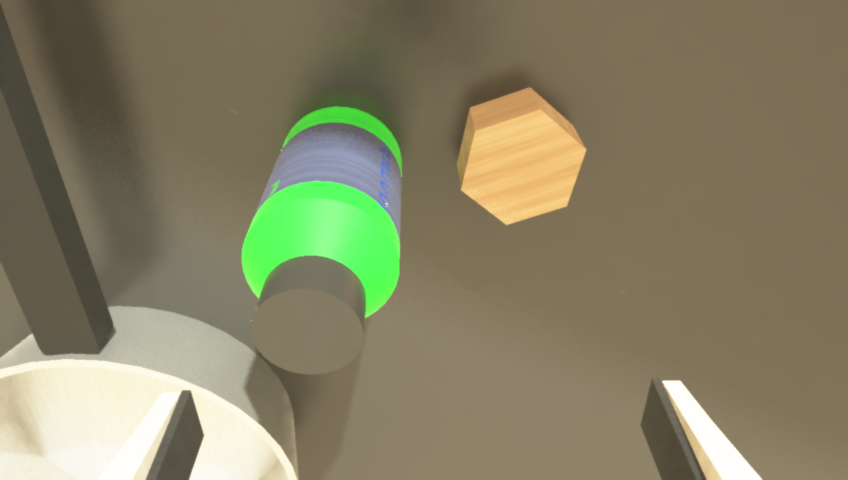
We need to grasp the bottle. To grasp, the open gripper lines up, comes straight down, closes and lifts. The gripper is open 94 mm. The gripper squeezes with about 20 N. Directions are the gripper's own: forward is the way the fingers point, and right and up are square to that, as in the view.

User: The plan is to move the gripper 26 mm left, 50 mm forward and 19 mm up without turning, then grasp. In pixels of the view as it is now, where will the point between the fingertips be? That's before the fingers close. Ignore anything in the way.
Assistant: (317, 209)

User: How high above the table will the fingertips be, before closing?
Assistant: 75 mm

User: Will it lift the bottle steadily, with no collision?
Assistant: No
